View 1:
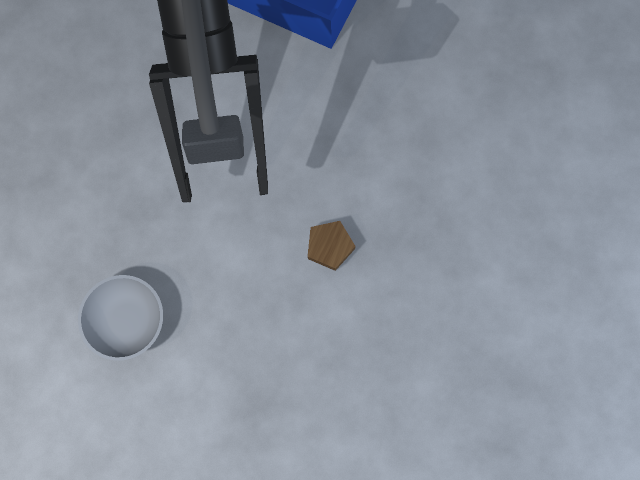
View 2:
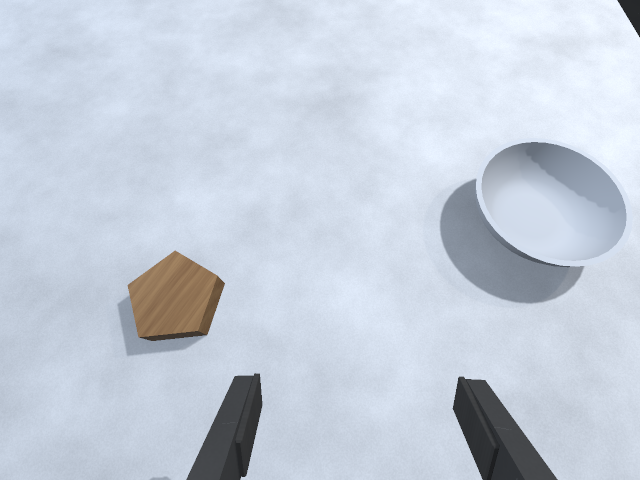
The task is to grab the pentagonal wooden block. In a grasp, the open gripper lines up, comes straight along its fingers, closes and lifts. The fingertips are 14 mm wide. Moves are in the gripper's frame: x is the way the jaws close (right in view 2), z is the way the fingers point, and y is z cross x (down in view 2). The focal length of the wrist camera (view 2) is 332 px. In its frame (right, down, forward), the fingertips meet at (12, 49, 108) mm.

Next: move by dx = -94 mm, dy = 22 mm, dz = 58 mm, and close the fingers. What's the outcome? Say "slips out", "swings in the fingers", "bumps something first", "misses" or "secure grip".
secure grip

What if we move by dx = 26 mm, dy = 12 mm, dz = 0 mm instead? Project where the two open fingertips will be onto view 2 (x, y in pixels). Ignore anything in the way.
(341, 417) and (529, 420)

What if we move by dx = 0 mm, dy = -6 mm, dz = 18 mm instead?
(269, 339) and (440, 341)

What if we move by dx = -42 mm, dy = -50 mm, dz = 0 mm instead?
(99, 247) and (326, 248)

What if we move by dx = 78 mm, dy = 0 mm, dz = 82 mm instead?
(429, 276) and (544, 277)

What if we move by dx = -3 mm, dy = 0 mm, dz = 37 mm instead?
(270, 322) and (416, 324)

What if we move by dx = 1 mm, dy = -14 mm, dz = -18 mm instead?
(248, 401) and (491, 406)
